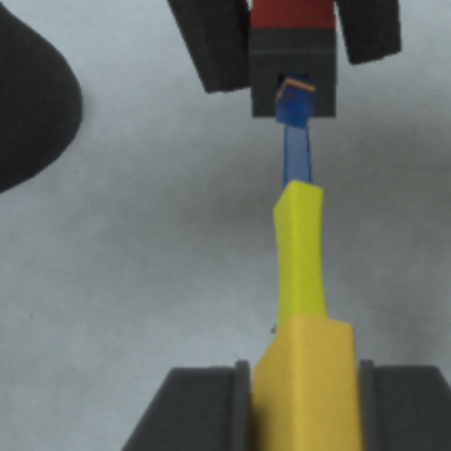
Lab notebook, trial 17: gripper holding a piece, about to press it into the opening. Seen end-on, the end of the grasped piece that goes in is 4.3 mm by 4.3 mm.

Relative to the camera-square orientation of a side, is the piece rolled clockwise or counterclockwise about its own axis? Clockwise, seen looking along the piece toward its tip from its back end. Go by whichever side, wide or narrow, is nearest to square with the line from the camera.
Clockwise
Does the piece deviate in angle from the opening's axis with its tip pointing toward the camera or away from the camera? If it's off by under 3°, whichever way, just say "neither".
neither
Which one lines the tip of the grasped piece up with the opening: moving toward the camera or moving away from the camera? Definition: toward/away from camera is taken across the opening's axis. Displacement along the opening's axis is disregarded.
Away
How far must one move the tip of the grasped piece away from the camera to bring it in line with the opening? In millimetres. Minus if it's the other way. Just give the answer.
3.3
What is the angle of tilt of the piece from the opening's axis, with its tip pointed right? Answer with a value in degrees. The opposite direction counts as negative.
-1
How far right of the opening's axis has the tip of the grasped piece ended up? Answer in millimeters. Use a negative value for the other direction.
0.2
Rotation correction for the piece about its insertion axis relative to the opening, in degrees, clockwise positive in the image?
-24
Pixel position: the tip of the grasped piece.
[294, 79]
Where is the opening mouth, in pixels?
[293, 86]
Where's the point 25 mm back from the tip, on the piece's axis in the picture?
[298, 201]
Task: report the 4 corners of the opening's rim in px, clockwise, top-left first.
[277, 73], [309, 73], [309, 98], [277, 99]
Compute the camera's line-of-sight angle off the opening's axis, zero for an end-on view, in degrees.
38
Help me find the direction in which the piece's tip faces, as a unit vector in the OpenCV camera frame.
[-0.02, -0.68, 0.73]
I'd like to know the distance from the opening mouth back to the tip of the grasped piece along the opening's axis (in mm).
2.5
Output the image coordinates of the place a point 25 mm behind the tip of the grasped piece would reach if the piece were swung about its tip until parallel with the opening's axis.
[294, 201]
